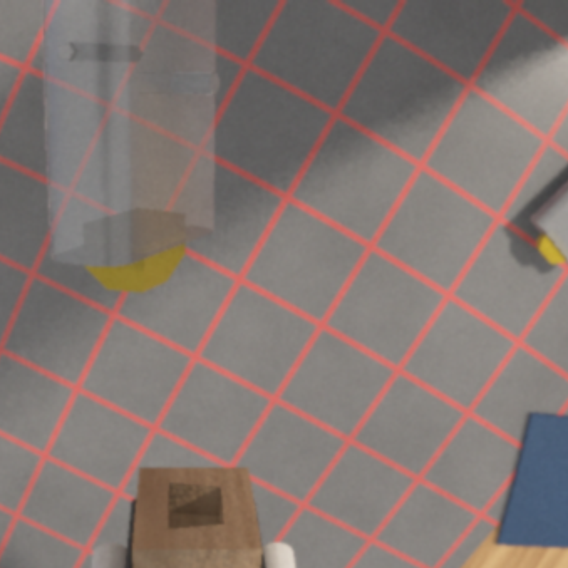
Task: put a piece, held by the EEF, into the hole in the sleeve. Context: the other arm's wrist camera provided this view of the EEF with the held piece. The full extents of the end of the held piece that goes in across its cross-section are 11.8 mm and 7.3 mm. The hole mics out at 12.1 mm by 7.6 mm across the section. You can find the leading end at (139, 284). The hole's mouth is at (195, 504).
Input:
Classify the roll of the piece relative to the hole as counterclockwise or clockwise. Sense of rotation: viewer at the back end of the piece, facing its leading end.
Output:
clockwise
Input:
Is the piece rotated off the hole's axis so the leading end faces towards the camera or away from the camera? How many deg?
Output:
0°
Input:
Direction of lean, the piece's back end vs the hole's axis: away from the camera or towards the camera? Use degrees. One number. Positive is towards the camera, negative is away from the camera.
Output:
0
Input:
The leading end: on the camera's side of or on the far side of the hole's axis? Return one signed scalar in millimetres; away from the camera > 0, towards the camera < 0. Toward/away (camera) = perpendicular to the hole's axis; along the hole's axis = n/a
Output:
-1.5
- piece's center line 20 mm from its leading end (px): (136, 117)
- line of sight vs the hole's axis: 57°
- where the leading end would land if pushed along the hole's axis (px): (144, 510)
